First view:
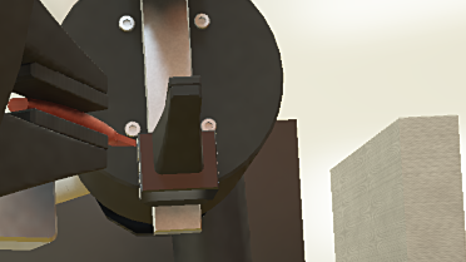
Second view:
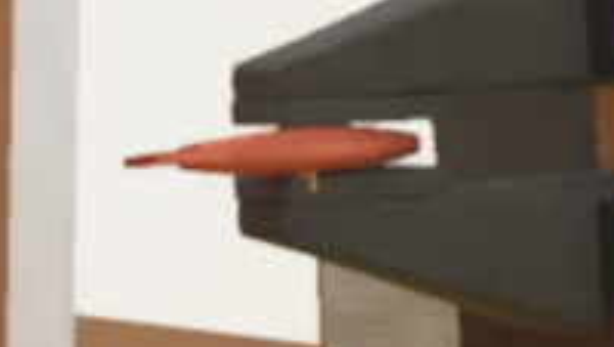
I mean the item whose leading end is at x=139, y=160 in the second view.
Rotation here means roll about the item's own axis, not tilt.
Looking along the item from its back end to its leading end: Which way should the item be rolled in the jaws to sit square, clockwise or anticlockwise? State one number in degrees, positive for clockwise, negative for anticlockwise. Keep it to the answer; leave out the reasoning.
-7
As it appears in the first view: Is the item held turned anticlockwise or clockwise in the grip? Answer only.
clockwise
